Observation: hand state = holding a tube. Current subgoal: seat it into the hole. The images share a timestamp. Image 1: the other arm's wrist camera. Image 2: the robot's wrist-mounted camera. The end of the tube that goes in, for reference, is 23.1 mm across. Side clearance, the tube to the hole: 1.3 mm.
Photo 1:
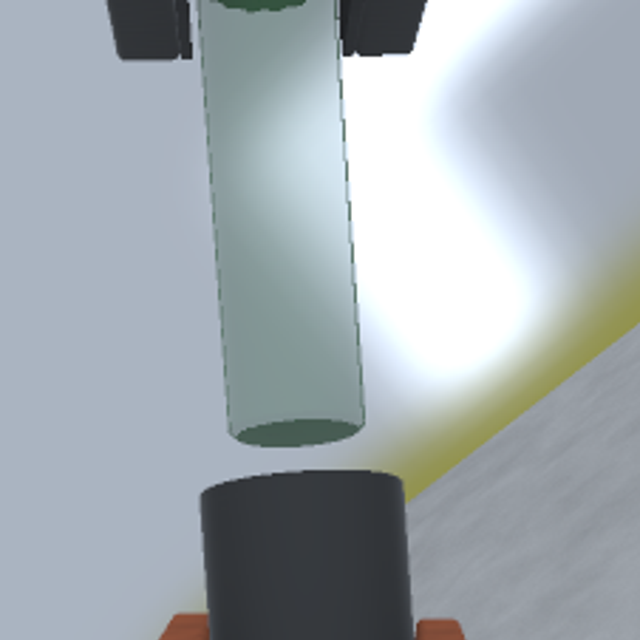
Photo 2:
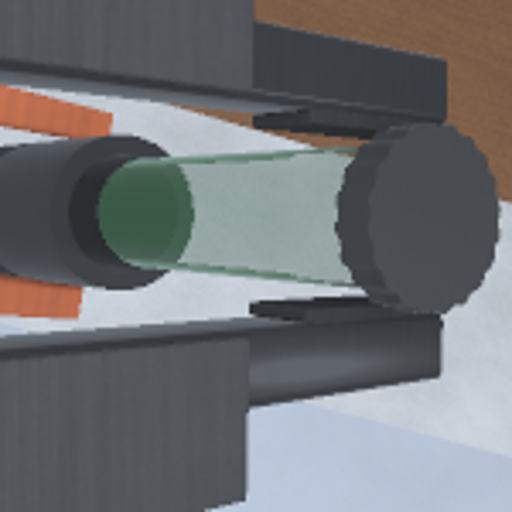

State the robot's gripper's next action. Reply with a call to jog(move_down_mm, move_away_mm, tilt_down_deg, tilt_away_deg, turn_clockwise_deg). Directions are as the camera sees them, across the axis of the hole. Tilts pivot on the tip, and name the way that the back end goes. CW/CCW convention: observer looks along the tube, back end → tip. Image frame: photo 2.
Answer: jog(0.0, 0.0, 0, 0, 0)
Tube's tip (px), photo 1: (297, 434)
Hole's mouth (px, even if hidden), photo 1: (301, 489)
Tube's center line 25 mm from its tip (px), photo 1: (286, 283)
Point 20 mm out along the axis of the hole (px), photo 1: (292, 369)
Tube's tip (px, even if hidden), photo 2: (147, 213)
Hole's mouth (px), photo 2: (126, 212)
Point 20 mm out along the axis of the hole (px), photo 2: (174, 213)
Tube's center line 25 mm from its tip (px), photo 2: (212, 214)
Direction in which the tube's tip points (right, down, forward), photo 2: [-0.73, -0.02, 0.68]
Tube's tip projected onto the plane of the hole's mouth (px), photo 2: (126, 212)
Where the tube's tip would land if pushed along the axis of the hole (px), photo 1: (301, 489)
